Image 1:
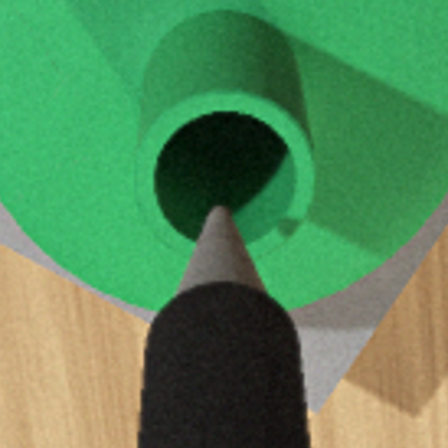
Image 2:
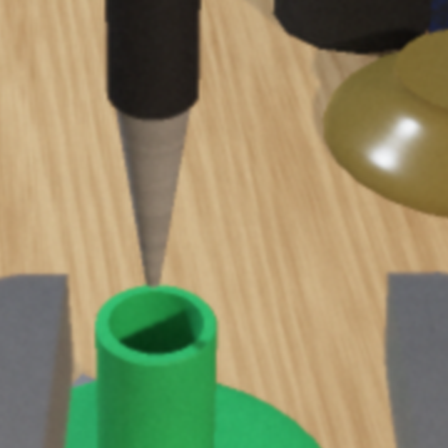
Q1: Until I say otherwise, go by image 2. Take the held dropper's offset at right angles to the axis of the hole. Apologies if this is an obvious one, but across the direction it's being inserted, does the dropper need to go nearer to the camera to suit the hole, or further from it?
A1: further
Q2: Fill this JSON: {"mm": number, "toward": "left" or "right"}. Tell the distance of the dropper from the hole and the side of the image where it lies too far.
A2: {"mm": 0.6, "toward": "left"}
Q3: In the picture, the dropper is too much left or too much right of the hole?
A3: Too much left
